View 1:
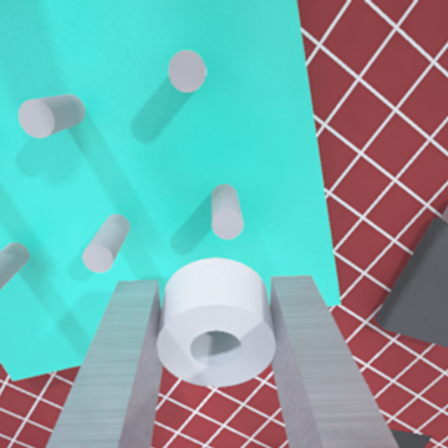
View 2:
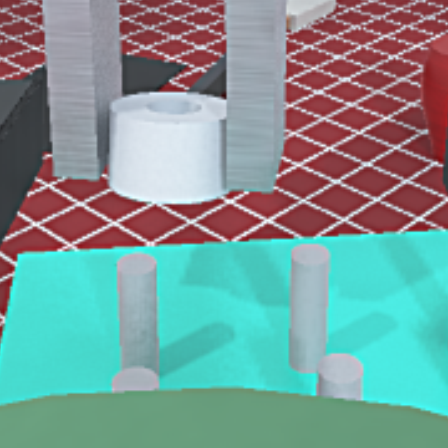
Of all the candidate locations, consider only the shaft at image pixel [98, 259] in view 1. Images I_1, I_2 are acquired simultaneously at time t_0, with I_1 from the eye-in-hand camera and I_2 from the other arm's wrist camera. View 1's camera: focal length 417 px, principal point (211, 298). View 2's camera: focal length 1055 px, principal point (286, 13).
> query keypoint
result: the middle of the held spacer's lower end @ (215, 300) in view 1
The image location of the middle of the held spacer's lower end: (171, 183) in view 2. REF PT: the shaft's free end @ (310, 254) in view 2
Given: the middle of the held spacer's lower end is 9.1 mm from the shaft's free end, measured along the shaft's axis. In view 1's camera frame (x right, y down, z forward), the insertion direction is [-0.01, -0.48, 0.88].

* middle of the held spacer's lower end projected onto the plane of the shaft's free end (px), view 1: (215, 284)
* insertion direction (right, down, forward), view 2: [-0.02, 0.94, 0.35]
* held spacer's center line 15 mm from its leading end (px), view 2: (173, 115)

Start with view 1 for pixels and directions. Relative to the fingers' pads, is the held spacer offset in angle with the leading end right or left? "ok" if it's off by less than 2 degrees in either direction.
ok

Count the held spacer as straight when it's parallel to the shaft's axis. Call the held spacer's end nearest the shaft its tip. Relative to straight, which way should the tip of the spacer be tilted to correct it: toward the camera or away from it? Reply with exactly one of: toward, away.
away

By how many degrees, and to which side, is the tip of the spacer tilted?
3° to the left

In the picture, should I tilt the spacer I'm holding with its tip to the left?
No
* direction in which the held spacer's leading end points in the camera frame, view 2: [-0.05, 0.99, 0.16]
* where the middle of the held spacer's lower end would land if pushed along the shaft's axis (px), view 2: (172, 220)

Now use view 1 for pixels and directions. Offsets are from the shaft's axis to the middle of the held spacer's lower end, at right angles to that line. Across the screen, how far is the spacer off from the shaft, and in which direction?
32.0 mm to the right
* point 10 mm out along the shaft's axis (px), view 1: (88, 275)
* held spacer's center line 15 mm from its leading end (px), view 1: (216, 343)
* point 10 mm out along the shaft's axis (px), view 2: (311, 211)

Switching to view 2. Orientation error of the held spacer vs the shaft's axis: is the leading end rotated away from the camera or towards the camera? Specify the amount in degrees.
towards, 11 degrees

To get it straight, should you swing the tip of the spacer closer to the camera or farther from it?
farther
